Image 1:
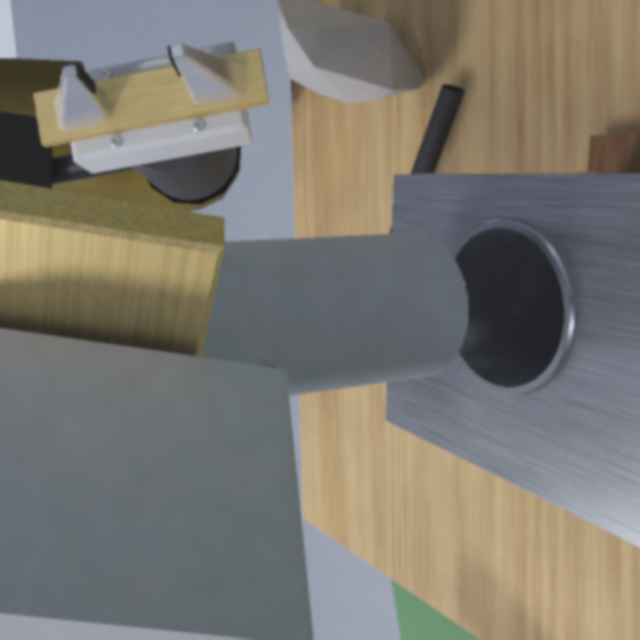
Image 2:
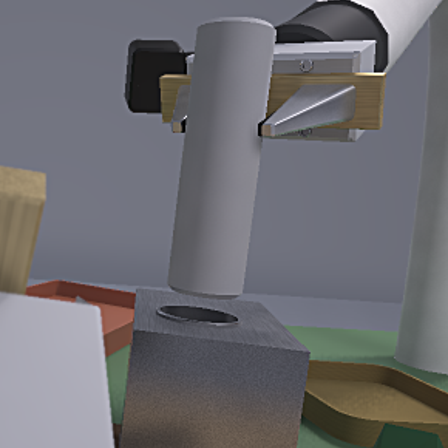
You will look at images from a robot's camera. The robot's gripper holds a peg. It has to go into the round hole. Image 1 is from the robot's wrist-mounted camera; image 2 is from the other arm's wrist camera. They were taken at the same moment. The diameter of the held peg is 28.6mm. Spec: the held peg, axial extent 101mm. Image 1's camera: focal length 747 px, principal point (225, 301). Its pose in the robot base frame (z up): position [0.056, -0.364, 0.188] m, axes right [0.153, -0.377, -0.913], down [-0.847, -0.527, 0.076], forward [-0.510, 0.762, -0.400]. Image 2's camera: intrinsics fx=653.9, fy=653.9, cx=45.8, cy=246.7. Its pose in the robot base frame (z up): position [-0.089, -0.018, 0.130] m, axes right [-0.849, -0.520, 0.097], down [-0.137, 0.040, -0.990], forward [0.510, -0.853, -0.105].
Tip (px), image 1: (425, 303)
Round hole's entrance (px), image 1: (499, 307)
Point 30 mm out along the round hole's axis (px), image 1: (369, 321)
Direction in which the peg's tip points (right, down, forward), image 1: [0.91, -0.08, 0.40]
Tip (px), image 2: (203, 293)
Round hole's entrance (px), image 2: (198, 313)
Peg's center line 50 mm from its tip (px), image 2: (219, 163)
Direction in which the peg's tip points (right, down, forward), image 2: [-0.10, 0.99, 0.11]
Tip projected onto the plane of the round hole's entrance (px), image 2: (200, 318)
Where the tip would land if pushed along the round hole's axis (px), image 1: (465, 299)
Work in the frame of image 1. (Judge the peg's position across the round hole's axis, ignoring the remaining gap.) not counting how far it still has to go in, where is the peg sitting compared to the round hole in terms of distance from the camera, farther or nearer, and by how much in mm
farther, 9.1 mm
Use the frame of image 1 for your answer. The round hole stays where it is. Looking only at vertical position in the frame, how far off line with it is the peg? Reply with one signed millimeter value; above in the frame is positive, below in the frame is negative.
+2.2 mm
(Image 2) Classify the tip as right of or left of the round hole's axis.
Right
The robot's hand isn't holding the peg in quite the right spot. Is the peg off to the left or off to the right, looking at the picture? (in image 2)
It's off to the right.
